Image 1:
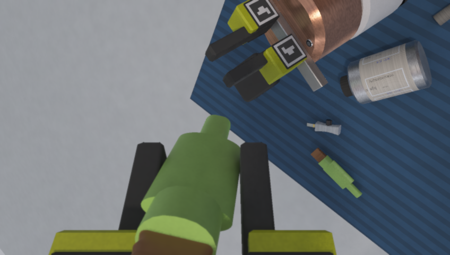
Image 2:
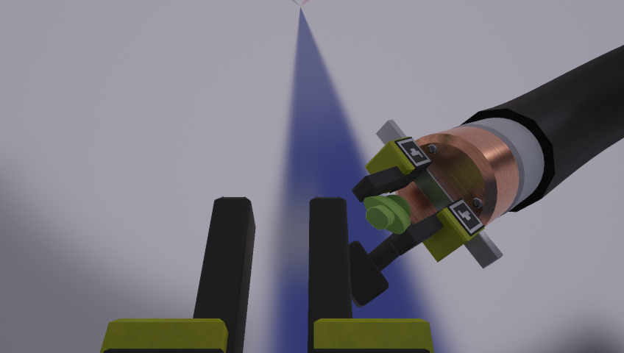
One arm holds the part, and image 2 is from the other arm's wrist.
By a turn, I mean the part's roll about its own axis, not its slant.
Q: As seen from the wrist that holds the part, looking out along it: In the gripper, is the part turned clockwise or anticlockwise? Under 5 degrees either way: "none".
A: Clockwise
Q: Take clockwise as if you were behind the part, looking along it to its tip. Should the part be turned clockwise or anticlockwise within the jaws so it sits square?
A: Anticlockwise
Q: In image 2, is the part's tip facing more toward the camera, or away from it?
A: Toward
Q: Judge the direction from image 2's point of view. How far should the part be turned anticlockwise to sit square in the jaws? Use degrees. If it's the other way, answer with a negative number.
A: -11
